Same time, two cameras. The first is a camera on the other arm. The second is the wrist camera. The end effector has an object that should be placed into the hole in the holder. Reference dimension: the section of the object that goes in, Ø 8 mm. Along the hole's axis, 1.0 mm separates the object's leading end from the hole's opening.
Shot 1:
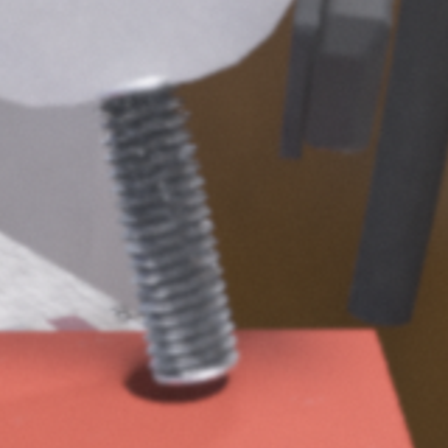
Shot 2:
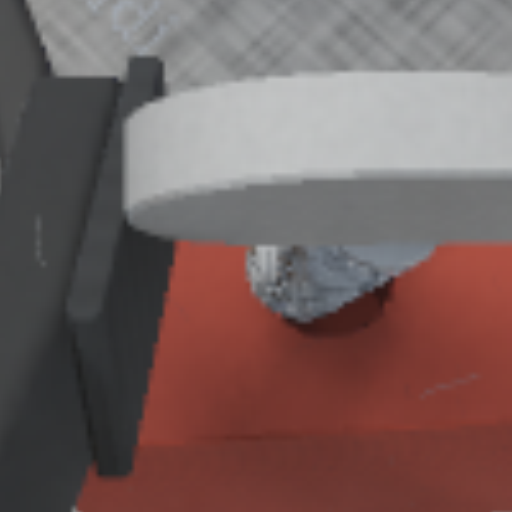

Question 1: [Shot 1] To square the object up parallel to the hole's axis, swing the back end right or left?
right
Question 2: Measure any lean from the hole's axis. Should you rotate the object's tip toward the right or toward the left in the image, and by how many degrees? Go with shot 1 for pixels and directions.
Toward the left, 11°
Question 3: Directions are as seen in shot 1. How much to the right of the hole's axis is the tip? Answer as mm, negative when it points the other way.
1.9
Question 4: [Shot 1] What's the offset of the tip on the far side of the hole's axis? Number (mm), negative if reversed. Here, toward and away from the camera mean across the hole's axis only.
-0.3
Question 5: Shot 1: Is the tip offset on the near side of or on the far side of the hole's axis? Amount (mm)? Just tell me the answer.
near side, 0.3 mm
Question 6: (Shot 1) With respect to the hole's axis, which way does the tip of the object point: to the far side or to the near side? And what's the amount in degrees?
near side, 9°
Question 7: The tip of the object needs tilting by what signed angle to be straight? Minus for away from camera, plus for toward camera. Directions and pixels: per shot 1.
-9°
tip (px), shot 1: [196, 370]
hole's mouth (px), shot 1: [175, 379]
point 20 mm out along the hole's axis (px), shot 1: [169, 154]
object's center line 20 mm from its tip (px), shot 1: [147, 140]
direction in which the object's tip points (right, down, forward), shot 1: [0.20, 0.91, 0.36]
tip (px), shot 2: [300, 262]
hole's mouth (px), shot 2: [329, 268]
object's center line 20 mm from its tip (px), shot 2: [366, 214]
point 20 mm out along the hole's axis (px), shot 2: [331, 173]
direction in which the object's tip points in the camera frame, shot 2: [-0.27, 0.33, 0.90]
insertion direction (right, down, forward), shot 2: [-0.06, 0.48, 0.88]
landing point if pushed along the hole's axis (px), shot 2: [300, 266]
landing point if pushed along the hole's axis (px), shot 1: [196, 380]
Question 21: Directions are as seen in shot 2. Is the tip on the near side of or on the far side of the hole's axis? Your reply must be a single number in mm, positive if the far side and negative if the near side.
0.2
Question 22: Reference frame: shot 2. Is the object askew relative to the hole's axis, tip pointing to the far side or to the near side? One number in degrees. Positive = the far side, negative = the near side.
8
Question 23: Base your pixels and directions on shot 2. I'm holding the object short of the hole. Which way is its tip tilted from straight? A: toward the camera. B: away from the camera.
B
